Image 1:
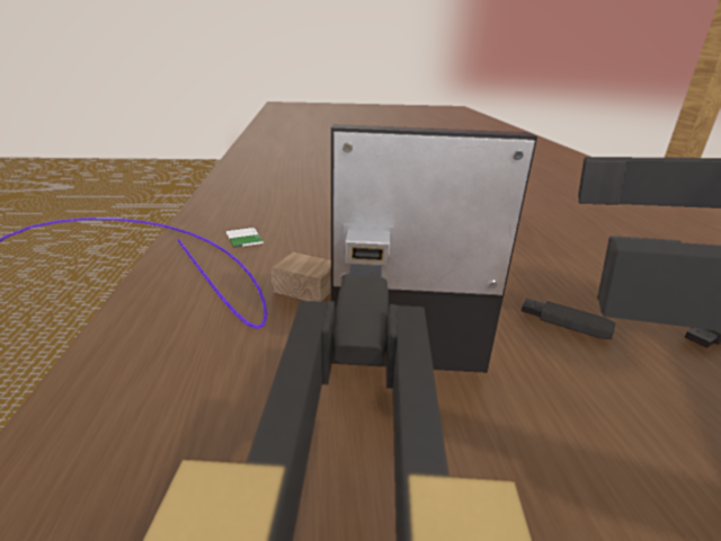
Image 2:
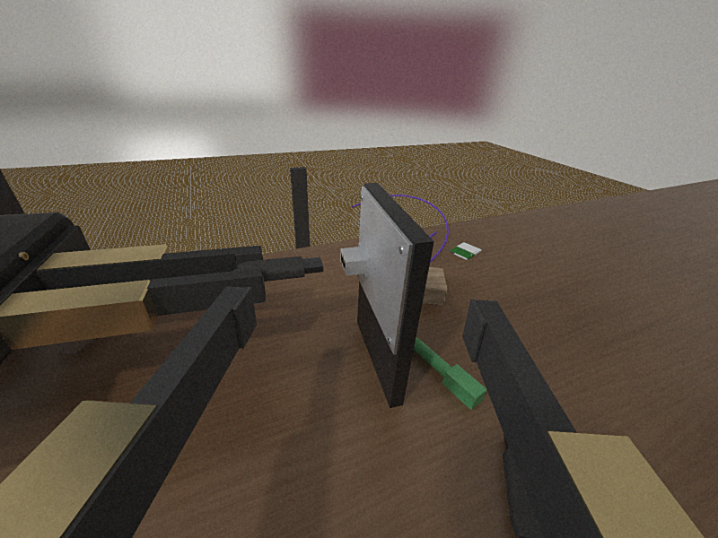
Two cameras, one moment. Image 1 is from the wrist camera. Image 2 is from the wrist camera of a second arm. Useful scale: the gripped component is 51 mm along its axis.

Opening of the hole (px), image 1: (367, 253)
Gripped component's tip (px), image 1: (365, 269)
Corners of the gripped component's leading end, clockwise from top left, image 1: (350, 263), (381, 265), (381, 275), (349, 274)
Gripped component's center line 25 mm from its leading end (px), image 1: (362, 304)
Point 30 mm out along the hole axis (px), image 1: (364, 290)
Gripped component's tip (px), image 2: (321, 264)
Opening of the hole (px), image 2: (343, 261)
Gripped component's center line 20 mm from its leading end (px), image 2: (290, 267)
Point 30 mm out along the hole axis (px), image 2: (297, 266)
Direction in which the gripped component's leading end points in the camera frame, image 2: [0.96, -0.11, 0.24]
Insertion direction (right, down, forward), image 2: [0.96, -0.11, 0.24]
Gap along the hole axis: 14.1 mm
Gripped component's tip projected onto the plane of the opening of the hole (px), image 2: (343, 262)
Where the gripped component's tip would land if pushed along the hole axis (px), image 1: (367, 254)
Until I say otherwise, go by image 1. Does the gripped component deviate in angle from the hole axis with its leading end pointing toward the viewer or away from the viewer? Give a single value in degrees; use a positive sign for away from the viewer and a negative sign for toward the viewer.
0
